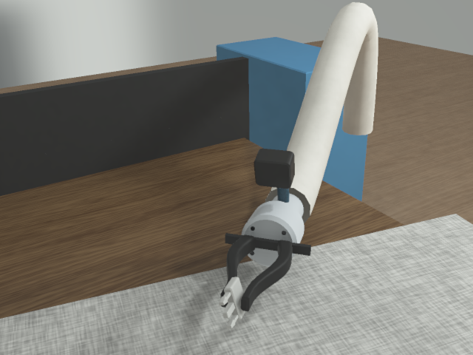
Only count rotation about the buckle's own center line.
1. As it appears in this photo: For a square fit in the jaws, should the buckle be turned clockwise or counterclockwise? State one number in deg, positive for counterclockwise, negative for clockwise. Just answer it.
-18
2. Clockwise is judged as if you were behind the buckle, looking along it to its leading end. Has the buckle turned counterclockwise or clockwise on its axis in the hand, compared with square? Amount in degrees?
Clockwise, 18°
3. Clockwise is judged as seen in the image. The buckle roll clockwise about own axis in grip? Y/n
No
